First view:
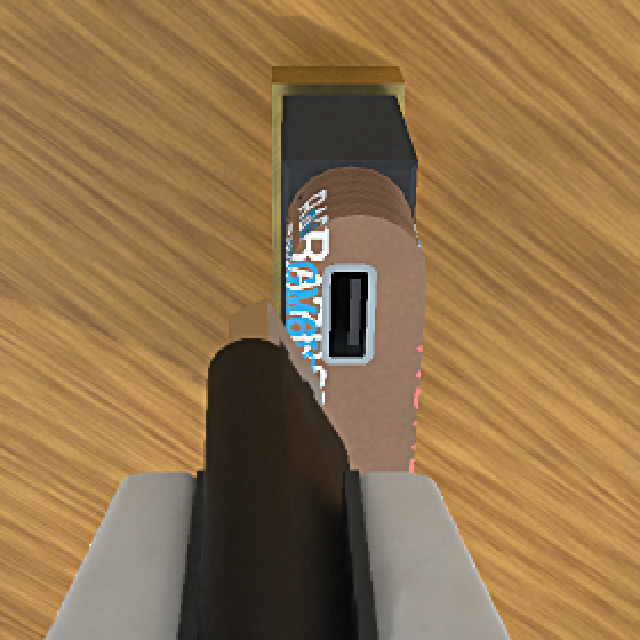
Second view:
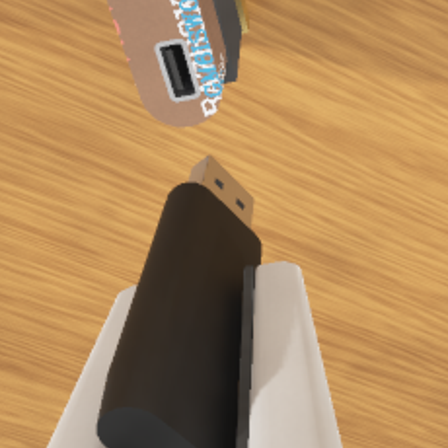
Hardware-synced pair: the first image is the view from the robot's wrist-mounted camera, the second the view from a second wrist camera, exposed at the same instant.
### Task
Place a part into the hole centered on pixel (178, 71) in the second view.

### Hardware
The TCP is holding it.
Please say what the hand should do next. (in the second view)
Swing the part's tail end 3 degrees right and 2 degrees farther from the camera, pivoting on its leading end. Twist it 29 degrees clockwise, as seen from its tail end. Shift the part 12.8 mm left and 5.4 mm closer to the camera. Then push it straight in.
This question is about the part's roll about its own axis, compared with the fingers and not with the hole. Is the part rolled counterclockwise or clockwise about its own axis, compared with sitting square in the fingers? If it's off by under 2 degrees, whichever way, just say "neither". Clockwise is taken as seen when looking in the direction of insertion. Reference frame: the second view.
counterclockwise
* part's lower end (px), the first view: [275, 350]
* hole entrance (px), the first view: [348, 315]
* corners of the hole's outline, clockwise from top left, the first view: [331, 272], [368, 272], [365, 357], [329, 357]
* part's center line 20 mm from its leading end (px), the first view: [282, 464]
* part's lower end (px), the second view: [223, 183]
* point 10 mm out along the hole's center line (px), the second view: [171, 92]
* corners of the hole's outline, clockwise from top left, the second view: [159, 47], [181, 42], [196, 93], [175, 97]
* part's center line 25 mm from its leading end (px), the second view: [204, 278]
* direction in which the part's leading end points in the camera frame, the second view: [0.05, -0.41, 0.91]
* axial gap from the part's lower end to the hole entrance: 29.8 mm
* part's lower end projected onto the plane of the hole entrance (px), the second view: [232, 104]
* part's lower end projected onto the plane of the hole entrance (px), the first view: [276, 242]
